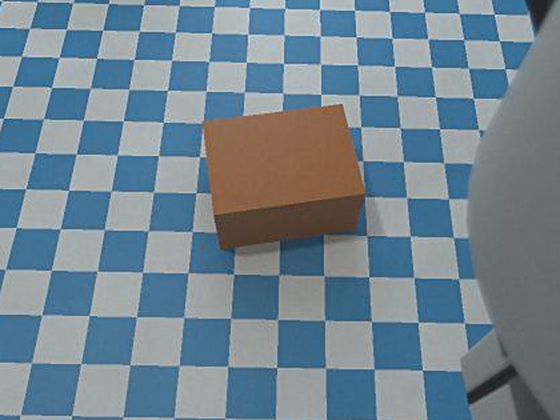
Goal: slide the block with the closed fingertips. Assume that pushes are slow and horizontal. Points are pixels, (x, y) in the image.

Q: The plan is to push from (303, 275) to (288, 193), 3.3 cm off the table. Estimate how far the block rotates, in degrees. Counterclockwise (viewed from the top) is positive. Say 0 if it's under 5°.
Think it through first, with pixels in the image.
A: In the image, it goes mostly up.
The center of mass is at (281, 177). Projected to the push's height, it's at (281, 165).
The push's line passes through the center of mass.
Pushing up, through the center of mass, slides it with almost no turn.
Answer: 0
